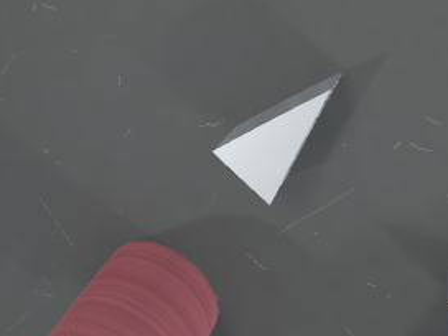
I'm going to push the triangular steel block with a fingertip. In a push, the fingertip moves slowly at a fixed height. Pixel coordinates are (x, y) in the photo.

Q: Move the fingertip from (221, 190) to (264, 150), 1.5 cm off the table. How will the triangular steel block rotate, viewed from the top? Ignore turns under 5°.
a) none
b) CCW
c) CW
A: a
